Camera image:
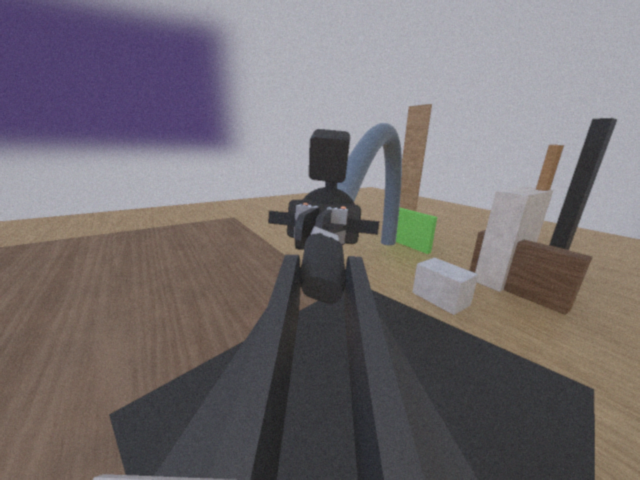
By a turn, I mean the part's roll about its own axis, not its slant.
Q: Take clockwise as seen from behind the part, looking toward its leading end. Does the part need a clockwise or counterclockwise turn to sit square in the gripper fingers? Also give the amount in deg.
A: counterclockwise, 21 degrees
